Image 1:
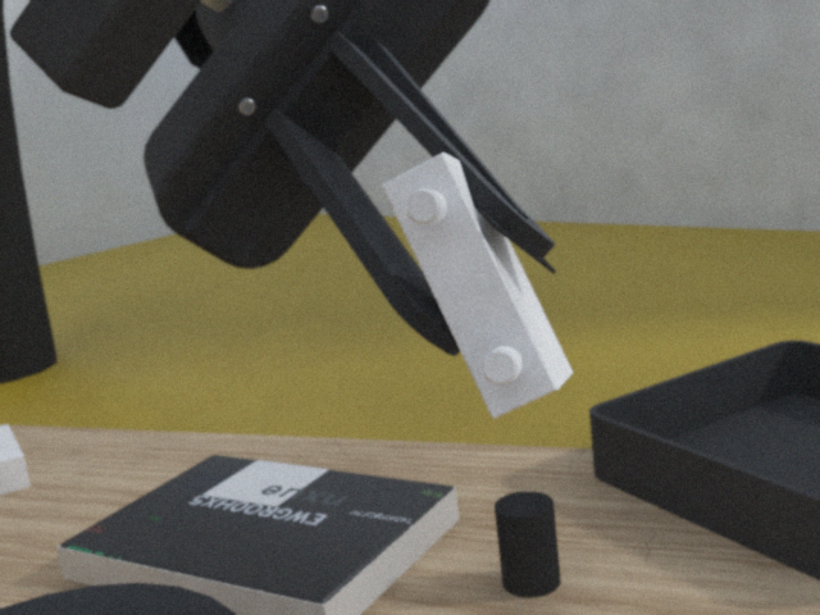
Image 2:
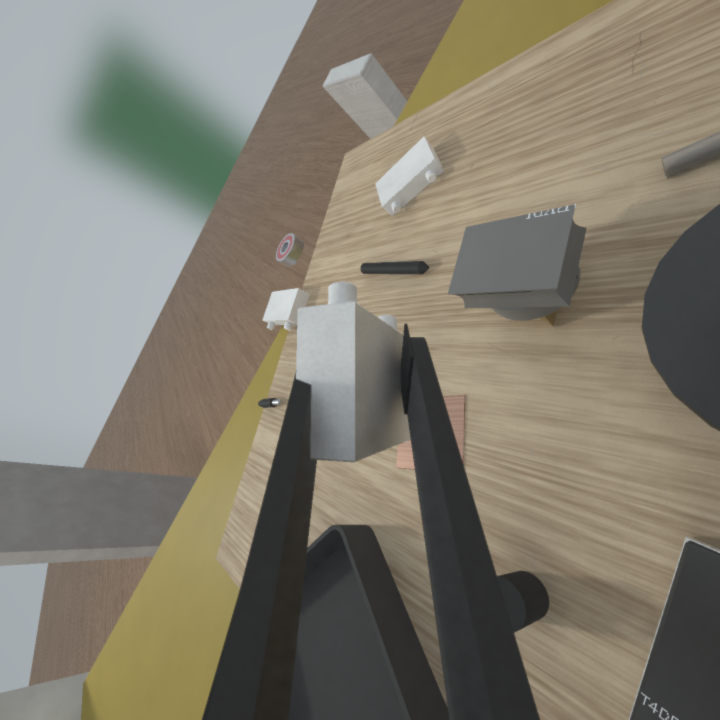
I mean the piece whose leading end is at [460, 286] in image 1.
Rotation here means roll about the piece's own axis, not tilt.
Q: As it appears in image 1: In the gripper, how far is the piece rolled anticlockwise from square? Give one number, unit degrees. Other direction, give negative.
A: -22
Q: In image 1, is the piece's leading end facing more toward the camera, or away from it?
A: Toward
